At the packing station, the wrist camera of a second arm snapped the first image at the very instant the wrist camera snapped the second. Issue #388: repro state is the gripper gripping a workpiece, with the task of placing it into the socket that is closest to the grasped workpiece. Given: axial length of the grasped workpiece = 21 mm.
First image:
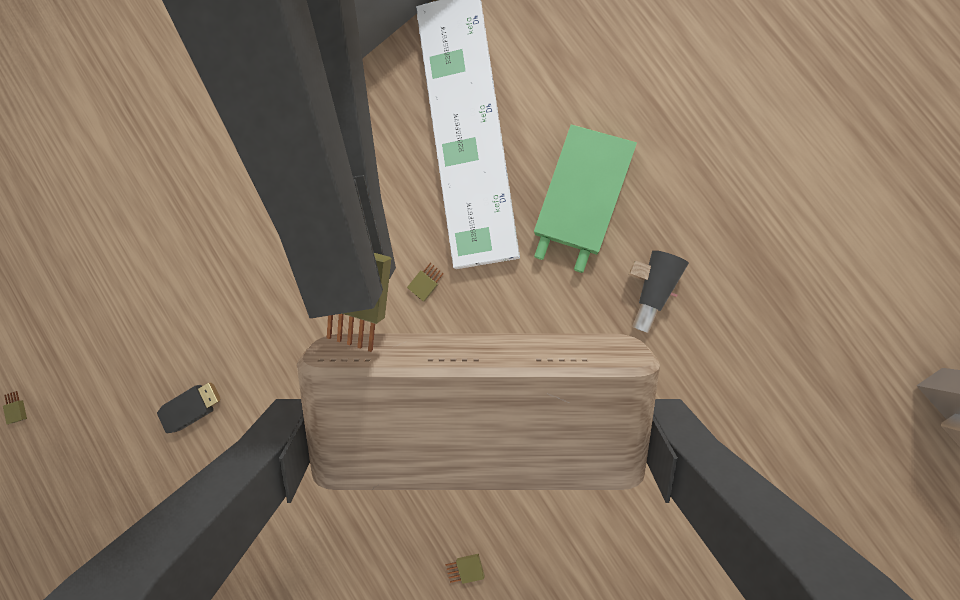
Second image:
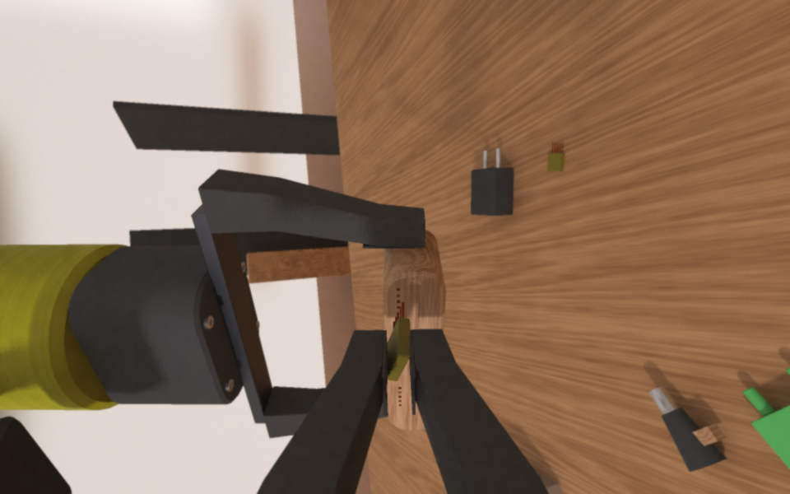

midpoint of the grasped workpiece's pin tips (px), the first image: [349, 344]
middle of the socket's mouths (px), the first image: [344, 359]
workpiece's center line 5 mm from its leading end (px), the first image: [351, 323]
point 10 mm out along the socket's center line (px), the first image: [340, 318]
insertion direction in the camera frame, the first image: [0.00, 0.94, 0.34]
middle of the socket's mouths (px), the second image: [398, 301]
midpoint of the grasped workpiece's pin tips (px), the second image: [398, 312]
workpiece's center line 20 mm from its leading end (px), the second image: [397, 364]
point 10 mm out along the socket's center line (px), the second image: [398, 321]
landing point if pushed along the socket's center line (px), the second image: [398, 305]
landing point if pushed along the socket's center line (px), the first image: [350, 360]

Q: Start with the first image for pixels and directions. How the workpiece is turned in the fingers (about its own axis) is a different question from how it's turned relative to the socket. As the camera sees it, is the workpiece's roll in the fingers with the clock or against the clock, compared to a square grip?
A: with the clock

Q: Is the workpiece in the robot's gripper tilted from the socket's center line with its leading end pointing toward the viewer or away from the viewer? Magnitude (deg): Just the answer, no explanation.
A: away, 4 deg

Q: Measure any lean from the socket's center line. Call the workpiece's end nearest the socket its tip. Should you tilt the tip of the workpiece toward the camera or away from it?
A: toward

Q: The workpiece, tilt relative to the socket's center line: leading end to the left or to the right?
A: left

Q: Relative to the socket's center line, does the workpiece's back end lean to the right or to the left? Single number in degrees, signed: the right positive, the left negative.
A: 9

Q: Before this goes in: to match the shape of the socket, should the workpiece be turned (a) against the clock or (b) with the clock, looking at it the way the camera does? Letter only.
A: a

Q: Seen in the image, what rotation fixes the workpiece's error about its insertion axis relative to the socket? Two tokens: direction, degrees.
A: anticlockwise 17
